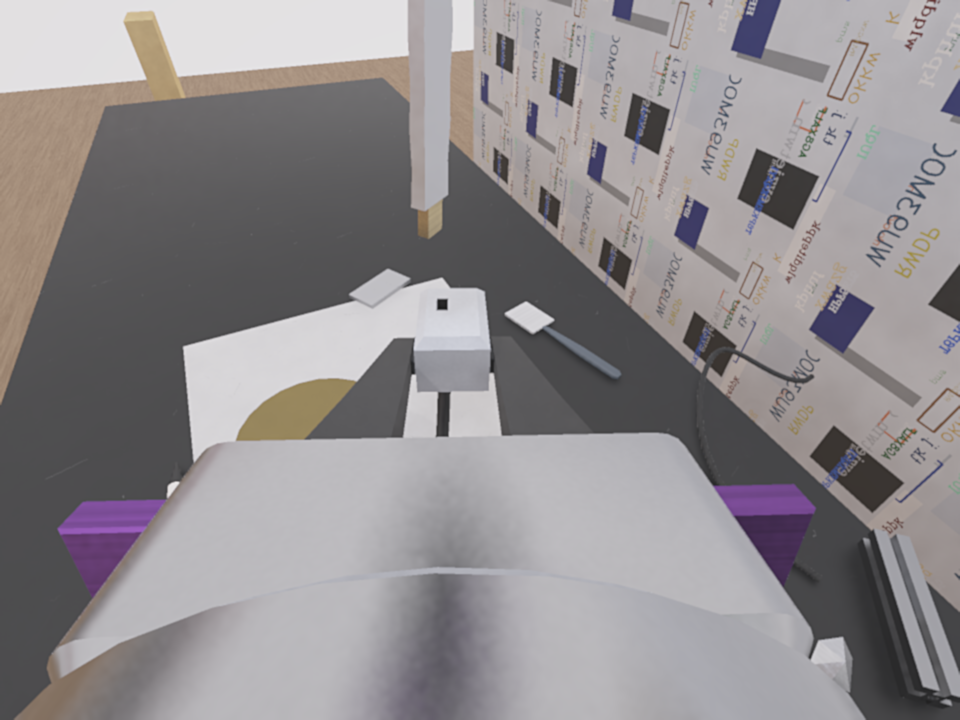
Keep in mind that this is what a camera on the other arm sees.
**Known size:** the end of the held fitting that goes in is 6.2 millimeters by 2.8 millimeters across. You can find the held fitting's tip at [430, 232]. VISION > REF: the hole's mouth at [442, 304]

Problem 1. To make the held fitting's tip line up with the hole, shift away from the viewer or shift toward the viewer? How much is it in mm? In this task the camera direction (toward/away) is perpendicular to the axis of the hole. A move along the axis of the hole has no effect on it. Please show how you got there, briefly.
Tip at [430, 232], hole at [442, 304]
Gap along the axis ≈ 23.8 mm
Pushed straight in, it lands at [434, 318]
Its miss has a component of 14.1 px toward the viewer
Scale that way ≈ 1.89 px/mm
Offset = 14.1 / 1.89 = 7.5 mm
Answer: 7.5 mm away

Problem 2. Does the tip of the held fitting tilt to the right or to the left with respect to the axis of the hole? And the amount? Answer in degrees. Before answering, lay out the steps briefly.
Tip at [430, 232]
30 mm back along its center line: [430, 91]
If it were straight, that would be at [423, 88]
The difference has a component of 7.1 px to the right
At about 5.08 px/mm, that's 7.1 / 5.08 = 1.4 mm
Its back end leans asin(1.4 / 30) = 3° that way, so its tip points to the left
Answer: 3° left

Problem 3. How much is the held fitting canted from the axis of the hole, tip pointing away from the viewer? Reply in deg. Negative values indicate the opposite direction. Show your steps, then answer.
Tip at [430, 232]
30 mm back along its center line: [430, 91]
If it were straight, that would be at [423, 88]
The difference has a component of 2.2 px toward the viewer
At about 0.76 px/mm, that's 2.2 / 0.76 = 2.9 mm
Its back end leans asin(2.9 / 30) = 6° that way, so its tip points away from the viewer
Answer: 6

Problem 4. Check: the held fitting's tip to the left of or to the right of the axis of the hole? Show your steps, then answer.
Tip at [430, 232], hole at [442, 304]
Gap along the axis ≈ 23.8 mm
Pushed straight in, it lands at [434, 318]
Its miss has a component of 8.8 px to the left
Scale that way ≈ 3.71 px/mm
Offset = 8.8 / 3.71 = 2.4 mm
Answer: left

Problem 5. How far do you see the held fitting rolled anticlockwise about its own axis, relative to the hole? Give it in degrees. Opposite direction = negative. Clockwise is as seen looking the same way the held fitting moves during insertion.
-28

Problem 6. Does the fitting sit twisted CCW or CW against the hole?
It sits twisted 28° CW.
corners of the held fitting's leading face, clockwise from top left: [418, 236], [431, 225], [441, 228], [428, 239]
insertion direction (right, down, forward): [-0.02, 0.81, 0.59]
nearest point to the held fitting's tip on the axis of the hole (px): [439, 220]
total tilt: 6°
